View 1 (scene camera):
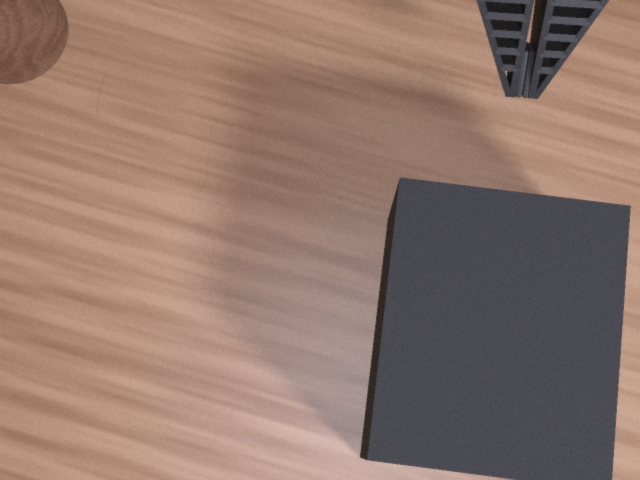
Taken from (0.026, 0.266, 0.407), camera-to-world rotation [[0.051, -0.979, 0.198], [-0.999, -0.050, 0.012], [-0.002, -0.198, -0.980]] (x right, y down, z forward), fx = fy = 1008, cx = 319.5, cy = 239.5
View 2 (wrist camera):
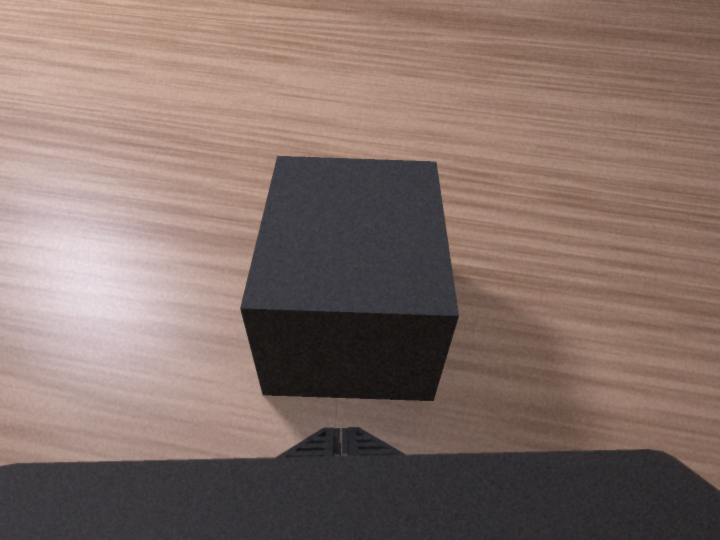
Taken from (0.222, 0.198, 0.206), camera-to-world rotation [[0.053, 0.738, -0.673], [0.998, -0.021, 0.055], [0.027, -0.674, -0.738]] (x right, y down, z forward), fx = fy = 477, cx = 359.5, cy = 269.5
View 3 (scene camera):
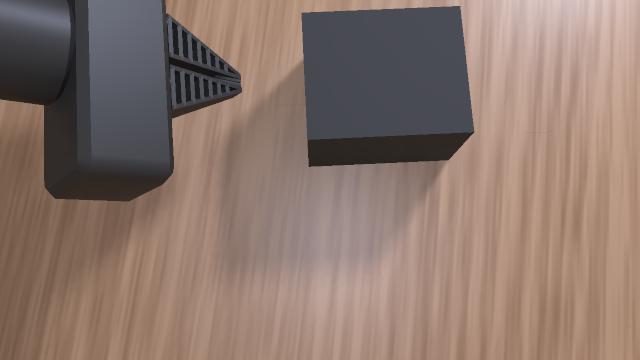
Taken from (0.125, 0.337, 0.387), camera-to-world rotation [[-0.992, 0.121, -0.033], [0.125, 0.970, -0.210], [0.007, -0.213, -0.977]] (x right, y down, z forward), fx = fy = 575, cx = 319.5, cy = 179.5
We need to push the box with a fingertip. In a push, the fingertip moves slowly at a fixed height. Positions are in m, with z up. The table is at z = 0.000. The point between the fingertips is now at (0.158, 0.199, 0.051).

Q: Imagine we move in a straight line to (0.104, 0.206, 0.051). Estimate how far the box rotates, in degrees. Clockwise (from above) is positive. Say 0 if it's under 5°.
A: 0

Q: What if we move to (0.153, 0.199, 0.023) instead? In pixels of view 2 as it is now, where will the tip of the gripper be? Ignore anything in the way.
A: (338, 461)

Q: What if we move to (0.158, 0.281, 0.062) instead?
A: (591, 417)
